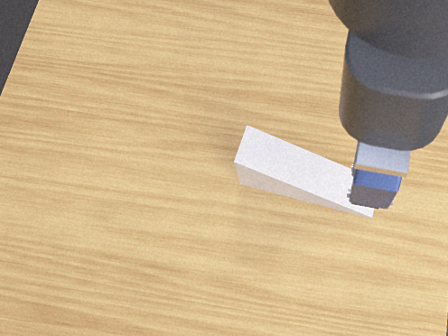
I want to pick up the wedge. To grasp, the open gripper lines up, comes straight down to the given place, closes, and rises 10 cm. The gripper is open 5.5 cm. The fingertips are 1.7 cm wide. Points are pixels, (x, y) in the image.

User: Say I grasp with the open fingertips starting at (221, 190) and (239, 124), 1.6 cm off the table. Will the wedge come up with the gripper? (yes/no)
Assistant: no
